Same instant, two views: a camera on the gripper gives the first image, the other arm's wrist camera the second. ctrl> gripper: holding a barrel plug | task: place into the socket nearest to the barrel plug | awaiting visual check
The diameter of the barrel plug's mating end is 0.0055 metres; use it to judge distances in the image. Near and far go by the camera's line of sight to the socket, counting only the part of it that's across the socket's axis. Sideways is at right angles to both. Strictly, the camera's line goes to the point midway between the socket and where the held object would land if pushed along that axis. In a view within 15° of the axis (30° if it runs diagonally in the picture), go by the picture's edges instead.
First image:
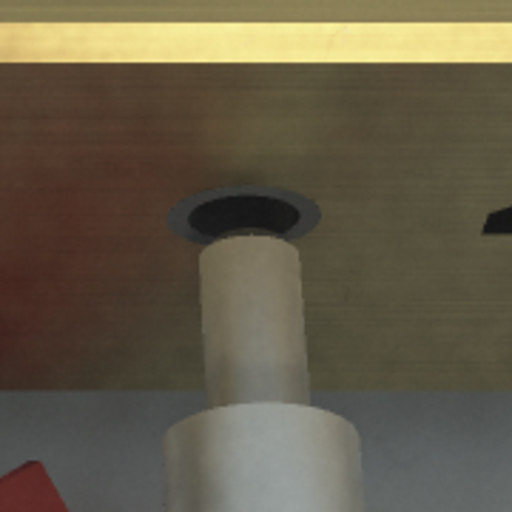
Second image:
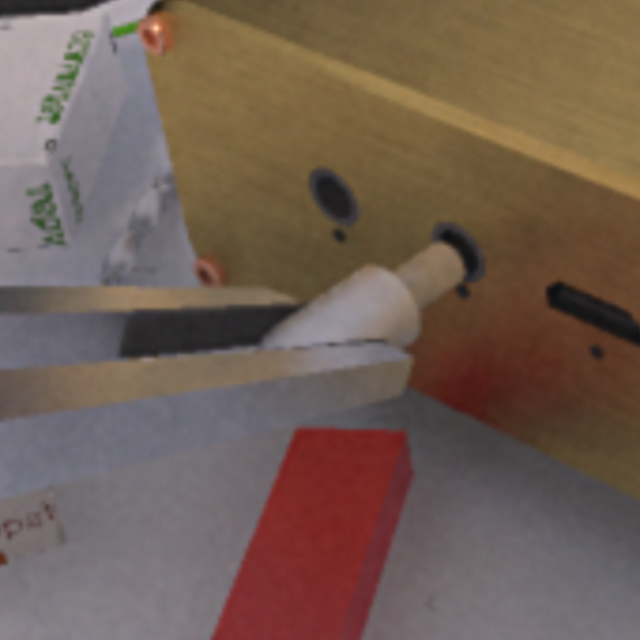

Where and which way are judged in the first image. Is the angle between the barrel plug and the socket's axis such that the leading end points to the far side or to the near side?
Far side
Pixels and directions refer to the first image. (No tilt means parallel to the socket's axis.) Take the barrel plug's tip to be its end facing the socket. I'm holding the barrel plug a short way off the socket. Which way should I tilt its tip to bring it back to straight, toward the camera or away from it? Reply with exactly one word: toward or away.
toward
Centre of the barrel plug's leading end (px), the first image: (248, 243)
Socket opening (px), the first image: (243, 217)
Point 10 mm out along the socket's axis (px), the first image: (253, 398)
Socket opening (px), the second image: (458, 252)
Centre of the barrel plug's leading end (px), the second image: (451, 259)
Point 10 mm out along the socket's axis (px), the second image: (401, 296)
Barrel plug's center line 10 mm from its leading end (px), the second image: (393, 300)
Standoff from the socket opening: 1.5 mm
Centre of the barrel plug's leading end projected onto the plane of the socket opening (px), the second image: (459, 253)
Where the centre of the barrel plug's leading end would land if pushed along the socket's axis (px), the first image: (246, 218)
